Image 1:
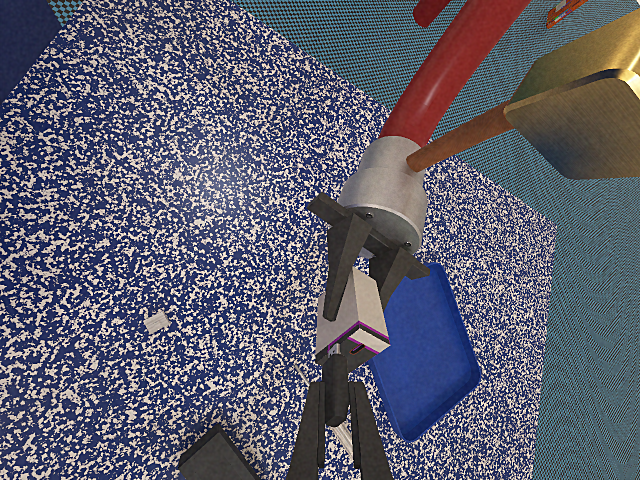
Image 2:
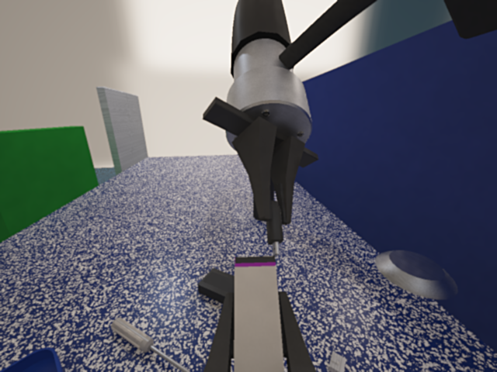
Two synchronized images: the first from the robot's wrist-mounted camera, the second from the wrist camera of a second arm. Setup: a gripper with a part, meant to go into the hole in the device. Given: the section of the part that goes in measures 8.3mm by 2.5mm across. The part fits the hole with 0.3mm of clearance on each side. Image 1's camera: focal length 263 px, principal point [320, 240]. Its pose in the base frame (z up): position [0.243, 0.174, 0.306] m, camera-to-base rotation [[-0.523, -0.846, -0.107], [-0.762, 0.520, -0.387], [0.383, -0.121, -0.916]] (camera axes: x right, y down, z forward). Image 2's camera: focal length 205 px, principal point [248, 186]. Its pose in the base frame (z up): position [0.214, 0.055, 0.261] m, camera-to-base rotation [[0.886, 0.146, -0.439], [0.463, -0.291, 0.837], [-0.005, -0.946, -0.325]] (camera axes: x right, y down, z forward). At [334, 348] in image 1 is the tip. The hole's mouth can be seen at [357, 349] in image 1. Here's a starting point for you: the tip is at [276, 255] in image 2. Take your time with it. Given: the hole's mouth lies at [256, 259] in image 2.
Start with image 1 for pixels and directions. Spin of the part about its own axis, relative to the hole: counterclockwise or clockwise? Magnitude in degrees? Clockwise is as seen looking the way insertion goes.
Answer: 8° counterclockwise
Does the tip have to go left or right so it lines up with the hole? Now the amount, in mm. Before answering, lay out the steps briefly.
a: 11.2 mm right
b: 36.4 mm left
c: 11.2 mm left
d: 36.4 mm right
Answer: Tip at [334, 348], hole at [357, 349]
Gap along the axis ≈ 2.3 mm
Pushed straight in, it lands at [334, 343]
Its miss has a component of 22.9 px left
Scale that way ≈ 2.05 px/mm
Offset = 22.9 / 2.05 = 11.2 mm
So: a
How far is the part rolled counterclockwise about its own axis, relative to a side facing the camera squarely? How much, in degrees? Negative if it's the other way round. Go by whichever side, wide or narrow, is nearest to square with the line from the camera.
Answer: -31
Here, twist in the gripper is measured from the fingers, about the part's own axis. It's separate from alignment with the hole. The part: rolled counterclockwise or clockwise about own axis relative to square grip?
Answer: Clockwise
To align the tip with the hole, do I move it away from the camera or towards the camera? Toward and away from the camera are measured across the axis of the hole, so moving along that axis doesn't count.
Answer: Away
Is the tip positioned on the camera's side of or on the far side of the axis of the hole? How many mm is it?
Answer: 4.7 mm to the camera's side
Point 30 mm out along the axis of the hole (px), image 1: [364, 416]
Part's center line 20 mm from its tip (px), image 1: [335, 390]
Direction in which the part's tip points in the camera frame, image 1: [0.03, -0.54, 0.84]
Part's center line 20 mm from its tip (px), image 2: [273, 221]
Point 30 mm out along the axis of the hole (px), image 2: [254, 207]
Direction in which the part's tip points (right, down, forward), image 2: [0.02, 0.89, -0.45]
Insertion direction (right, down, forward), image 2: [0.02, 0.89, -0.45]
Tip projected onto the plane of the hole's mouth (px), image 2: [276, 259]
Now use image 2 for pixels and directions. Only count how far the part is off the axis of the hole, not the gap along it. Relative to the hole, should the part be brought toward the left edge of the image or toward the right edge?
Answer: It should be brought toward the left edge.
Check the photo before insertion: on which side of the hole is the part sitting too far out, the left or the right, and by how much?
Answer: The right, 11.2 mm
